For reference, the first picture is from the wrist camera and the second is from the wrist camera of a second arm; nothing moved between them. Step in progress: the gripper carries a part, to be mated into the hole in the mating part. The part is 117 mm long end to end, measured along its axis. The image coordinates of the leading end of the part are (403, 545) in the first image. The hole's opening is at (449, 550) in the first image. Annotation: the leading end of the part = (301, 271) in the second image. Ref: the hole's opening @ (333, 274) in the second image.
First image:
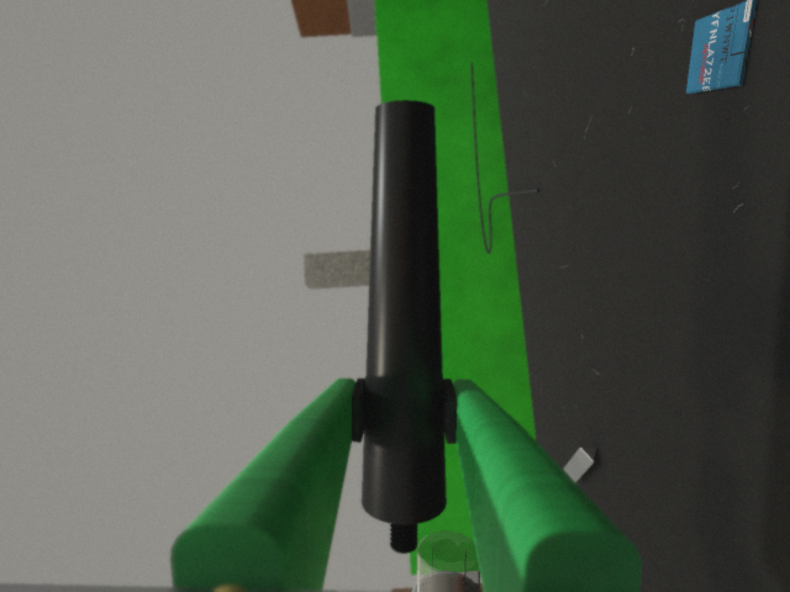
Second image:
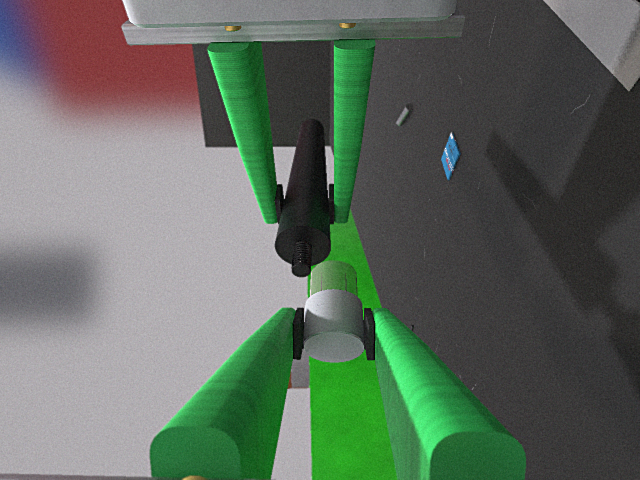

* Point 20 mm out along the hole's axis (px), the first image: (450, 484)
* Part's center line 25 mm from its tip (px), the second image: (304, 229)
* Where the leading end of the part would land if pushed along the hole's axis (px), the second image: (300, 274)
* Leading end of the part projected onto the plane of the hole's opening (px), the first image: (403, 550)
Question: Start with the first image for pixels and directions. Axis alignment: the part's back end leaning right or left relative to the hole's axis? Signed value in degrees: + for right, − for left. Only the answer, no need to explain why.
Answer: 0
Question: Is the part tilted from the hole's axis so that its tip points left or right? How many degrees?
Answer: 0 degrees
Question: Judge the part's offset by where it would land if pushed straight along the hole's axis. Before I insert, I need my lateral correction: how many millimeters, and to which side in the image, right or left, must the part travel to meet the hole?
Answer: 12.7 mm, right
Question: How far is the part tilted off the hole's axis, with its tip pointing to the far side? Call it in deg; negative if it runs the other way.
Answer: -3
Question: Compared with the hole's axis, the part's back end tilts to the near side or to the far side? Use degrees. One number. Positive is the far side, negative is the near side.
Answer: 3
